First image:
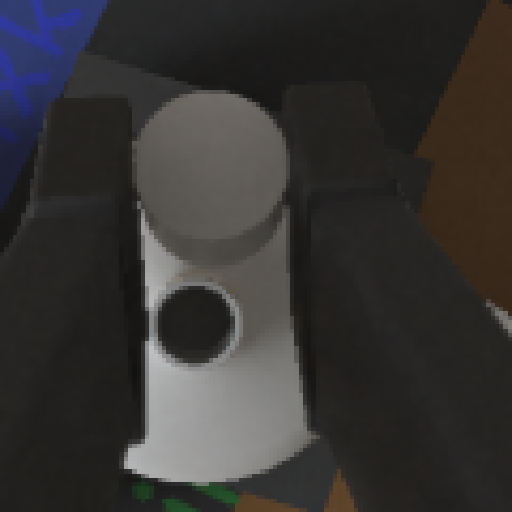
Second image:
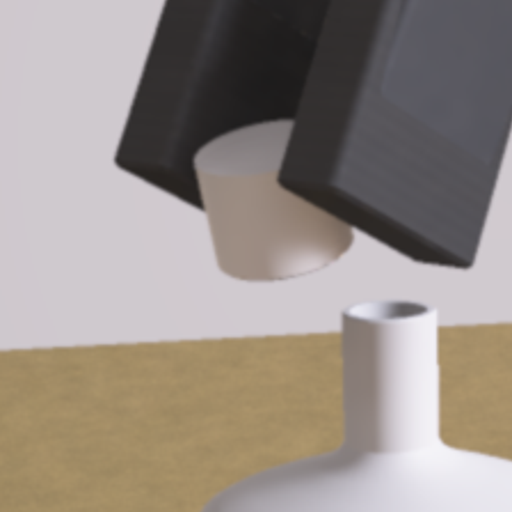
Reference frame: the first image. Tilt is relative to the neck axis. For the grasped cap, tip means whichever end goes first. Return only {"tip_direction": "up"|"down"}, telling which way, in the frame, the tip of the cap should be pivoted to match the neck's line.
{"tip_direction": "up"}
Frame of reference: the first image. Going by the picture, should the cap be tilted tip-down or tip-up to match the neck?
tip-up
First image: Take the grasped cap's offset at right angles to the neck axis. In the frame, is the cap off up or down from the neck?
up
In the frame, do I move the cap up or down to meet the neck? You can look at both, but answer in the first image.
down
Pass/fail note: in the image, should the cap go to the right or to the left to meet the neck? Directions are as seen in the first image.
To the left
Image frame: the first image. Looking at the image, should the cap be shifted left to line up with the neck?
Yes
